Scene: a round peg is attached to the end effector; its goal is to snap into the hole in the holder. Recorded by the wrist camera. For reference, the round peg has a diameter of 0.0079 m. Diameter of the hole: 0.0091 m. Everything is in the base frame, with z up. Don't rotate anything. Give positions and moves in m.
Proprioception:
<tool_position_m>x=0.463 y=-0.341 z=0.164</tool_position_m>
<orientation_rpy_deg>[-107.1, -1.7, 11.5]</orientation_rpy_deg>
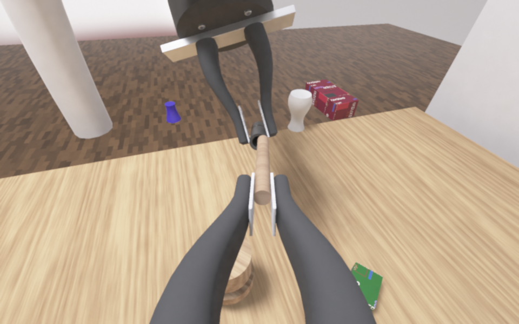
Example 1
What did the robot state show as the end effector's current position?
x=0.463 y=-0.341 z=0.164
